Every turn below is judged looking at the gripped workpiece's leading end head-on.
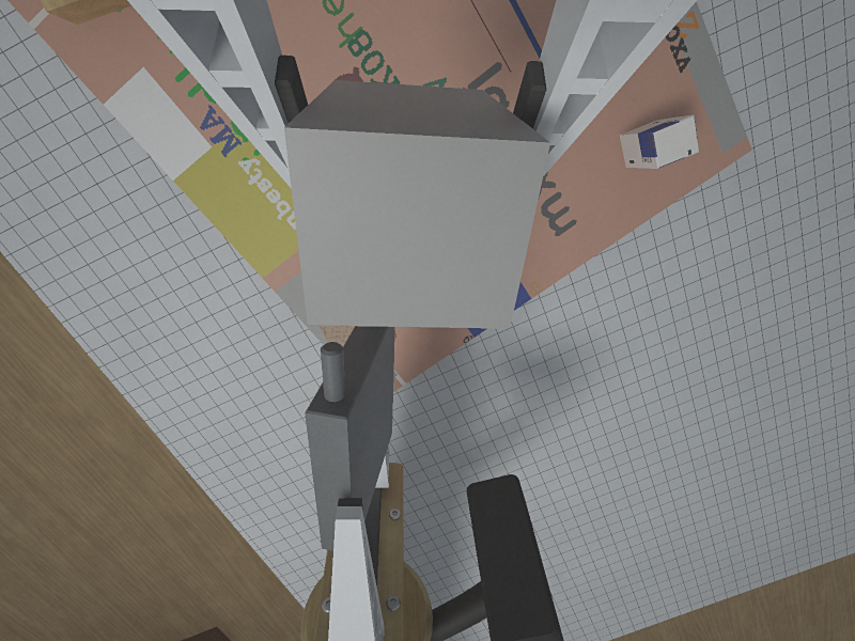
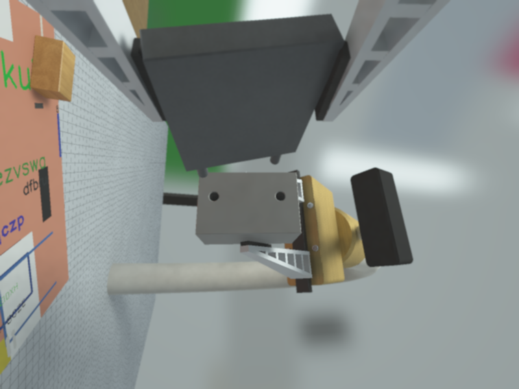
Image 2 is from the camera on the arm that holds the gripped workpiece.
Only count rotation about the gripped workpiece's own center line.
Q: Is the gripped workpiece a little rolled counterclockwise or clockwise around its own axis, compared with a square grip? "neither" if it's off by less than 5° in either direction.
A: clockwise
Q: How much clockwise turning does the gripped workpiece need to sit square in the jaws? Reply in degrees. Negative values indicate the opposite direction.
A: -12
